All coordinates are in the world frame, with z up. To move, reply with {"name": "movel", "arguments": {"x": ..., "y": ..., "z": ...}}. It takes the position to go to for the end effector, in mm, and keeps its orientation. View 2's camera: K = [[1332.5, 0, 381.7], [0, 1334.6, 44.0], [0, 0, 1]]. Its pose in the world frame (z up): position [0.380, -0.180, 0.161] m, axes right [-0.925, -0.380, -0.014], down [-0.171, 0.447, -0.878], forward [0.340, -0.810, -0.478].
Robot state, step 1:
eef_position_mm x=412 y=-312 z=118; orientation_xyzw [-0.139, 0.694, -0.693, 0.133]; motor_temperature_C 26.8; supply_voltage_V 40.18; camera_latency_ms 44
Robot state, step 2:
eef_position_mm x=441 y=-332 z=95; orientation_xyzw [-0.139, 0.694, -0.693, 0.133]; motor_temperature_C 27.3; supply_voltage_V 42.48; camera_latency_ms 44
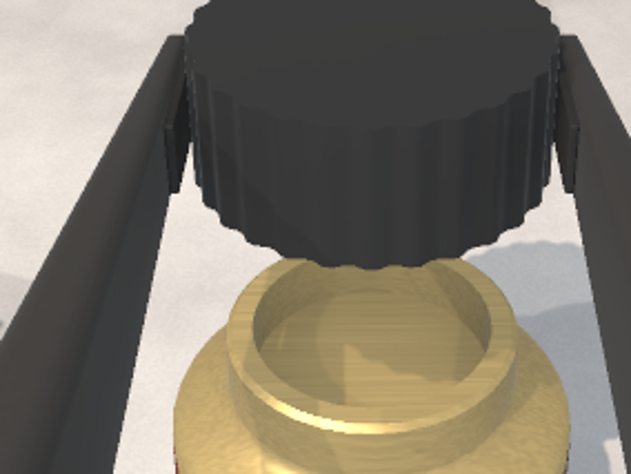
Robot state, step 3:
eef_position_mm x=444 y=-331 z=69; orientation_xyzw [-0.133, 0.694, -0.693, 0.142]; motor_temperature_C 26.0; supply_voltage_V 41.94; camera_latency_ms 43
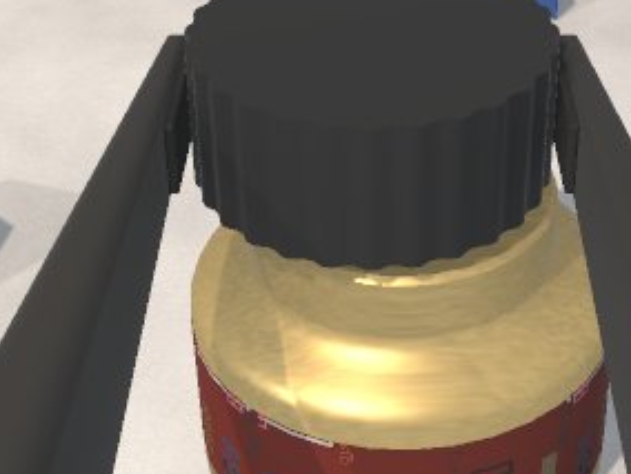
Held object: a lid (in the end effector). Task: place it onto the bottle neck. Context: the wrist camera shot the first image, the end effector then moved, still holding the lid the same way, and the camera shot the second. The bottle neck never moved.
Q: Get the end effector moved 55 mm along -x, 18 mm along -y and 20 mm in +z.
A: {"name": "movel", "arguments": {"x": 389, "y": -349, "z": 89}}
